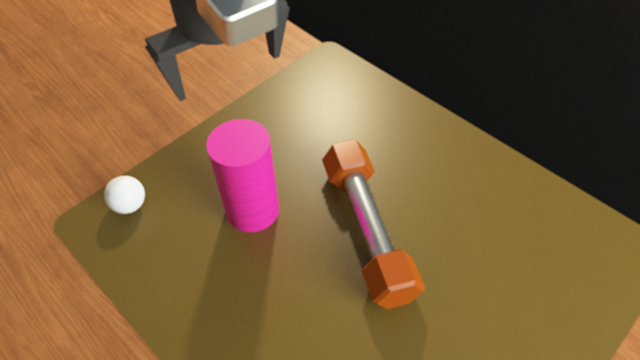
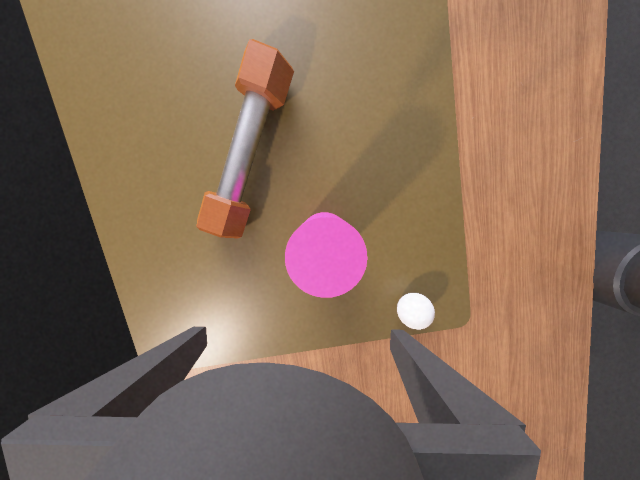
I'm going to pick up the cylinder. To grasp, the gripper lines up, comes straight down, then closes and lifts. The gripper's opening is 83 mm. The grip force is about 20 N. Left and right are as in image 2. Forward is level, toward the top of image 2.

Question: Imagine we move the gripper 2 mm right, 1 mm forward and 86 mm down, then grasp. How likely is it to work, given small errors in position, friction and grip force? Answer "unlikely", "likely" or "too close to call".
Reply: too close to call

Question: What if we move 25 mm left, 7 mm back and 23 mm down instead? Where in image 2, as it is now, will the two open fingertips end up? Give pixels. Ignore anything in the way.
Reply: [183, 322] and [331, 324]

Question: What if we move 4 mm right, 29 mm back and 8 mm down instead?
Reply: [227, 378] and [390, 381]

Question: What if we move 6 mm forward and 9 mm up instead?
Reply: [193, 336] and [398, 339]

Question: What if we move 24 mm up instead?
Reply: [169, 377] and [412, 381]
